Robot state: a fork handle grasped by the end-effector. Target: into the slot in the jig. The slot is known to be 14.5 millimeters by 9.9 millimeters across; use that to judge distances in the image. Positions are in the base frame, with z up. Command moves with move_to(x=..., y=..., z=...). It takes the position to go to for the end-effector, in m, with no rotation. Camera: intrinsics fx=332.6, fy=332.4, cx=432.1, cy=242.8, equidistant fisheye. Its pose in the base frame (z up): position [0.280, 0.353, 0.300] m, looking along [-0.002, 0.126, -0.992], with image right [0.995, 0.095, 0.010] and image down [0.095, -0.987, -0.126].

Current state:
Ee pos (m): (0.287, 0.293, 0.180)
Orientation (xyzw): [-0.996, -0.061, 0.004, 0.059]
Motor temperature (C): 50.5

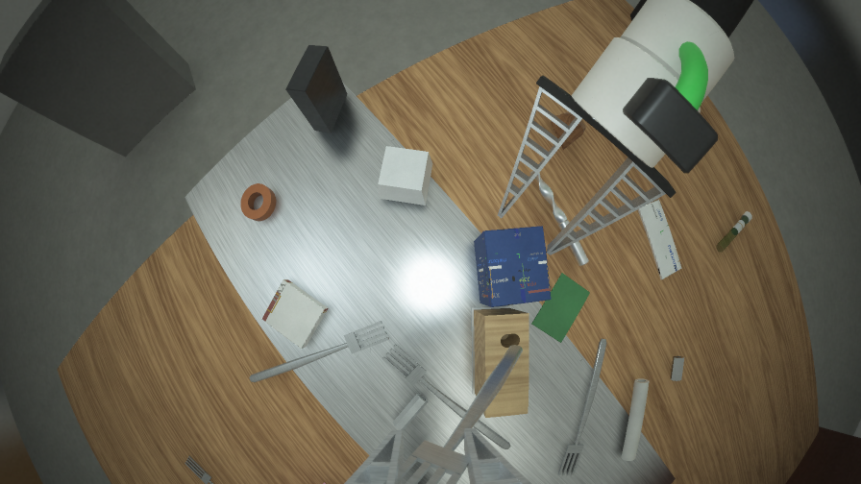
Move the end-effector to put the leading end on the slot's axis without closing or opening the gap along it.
move_to(x=0.288, y=0.294, z=0.180)
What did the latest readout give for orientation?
[-0.996, -0.061, 0.004, 0.059]
